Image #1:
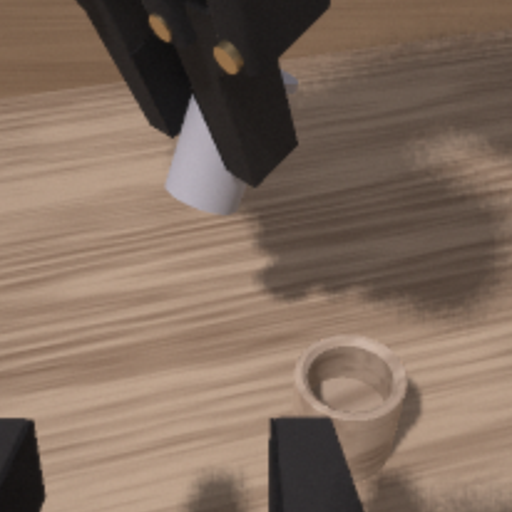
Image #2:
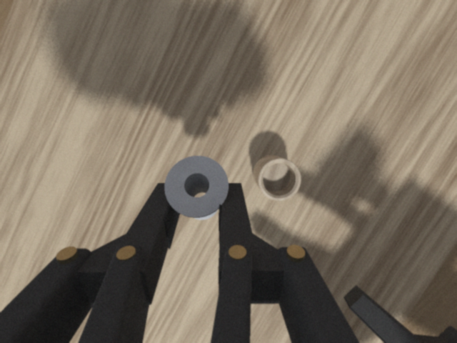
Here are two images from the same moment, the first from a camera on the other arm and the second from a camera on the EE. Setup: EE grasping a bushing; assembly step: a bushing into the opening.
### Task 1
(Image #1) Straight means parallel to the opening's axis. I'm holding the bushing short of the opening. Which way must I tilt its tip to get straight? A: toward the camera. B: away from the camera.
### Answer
B

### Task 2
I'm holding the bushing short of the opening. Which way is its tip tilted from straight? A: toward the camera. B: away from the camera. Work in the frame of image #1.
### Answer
A

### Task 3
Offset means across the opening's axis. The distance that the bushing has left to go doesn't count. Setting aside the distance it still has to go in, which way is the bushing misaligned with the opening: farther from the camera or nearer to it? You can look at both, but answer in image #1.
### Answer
Farther
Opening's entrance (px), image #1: [351, 374]
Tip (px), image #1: [201, 196]
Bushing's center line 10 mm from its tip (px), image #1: [215, 154]
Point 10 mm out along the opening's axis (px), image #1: [355, 345]
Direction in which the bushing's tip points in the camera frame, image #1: [-0.34, 0.80, 0.50]
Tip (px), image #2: [202, 201]
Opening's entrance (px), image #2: [279, 180]
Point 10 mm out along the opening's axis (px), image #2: [283, 183]
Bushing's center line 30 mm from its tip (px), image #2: [196, 185]
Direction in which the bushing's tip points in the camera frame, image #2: [-0.05, 0.33, 0.94]
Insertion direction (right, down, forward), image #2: [-0.03, -0.13, 0.99]
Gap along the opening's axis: 29.0 mm
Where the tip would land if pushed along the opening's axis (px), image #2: [206, 189]
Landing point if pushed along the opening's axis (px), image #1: [207, 290]
